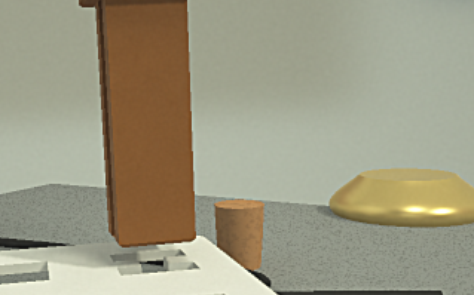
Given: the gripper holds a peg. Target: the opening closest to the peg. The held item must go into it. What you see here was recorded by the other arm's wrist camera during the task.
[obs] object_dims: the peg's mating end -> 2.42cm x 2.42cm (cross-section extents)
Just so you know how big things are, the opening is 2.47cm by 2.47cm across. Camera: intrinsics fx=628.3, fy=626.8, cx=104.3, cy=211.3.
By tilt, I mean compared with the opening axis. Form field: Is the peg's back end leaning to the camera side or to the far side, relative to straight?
The back end leans 2° to the far side.

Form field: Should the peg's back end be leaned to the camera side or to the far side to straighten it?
The back end should be leaned 2° to the camera side.

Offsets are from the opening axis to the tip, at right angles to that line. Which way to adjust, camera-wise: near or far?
Near.

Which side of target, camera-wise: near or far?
Far.

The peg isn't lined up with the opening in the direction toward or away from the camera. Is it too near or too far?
Too far
